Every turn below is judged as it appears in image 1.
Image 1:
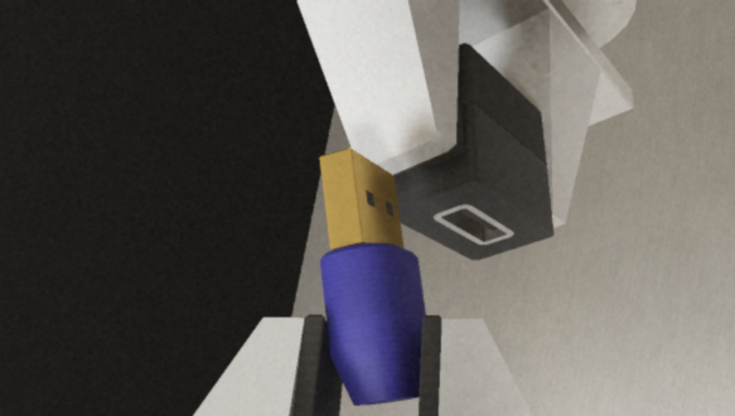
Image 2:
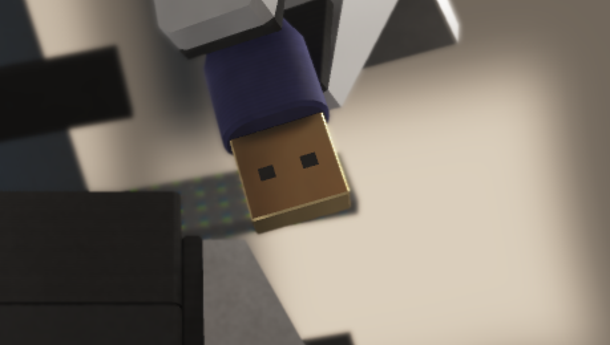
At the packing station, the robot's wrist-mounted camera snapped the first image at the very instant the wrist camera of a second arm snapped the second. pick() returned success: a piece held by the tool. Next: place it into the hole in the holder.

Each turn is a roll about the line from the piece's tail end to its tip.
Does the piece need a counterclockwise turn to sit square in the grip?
no
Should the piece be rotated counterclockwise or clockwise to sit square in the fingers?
clockwise
